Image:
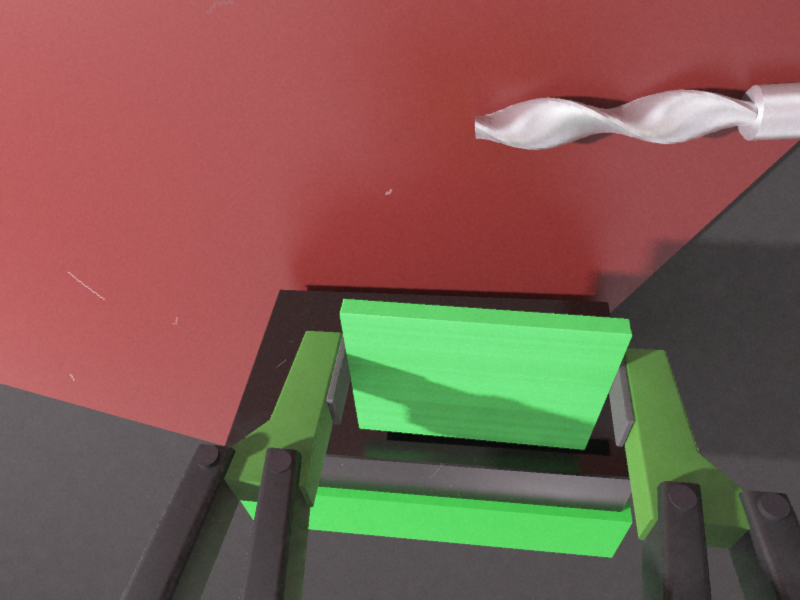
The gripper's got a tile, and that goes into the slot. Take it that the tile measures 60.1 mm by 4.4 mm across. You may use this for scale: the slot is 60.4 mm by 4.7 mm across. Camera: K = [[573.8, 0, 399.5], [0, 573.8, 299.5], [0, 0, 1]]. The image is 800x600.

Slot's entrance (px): (496, 438)
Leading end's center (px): (469, 431)
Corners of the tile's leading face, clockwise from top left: (362, 414), (582, 435), (584, 450), (359, 428)
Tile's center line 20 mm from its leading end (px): (474, 390)
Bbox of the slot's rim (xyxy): [388, 424, 610, 454]
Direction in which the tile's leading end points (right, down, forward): [0.04, 0.67, 0.74]
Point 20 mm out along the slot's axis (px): (500, 399)
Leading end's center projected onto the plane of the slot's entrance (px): (469, 440)
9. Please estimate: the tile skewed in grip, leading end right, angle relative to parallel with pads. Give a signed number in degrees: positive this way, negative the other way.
-2
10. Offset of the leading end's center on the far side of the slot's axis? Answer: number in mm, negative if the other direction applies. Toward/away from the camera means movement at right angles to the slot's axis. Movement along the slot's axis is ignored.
-1
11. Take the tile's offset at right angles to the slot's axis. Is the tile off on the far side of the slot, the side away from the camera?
No
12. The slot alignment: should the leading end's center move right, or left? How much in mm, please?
7 mm right
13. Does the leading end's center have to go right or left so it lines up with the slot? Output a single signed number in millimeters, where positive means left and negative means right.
-7
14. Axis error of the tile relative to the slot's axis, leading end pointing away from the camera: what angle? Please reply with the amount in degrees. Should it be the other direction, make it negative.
0
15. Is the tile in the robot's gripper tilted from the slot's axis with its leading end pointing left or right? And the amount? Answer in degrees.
2° left
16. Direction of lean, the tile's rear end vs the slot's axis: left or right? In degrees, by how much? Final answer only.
2° right
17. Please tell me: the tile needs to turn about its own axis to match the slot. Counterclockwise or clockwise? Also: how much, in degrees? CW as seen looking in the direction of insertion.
1° counterclockwise
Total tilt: 2°
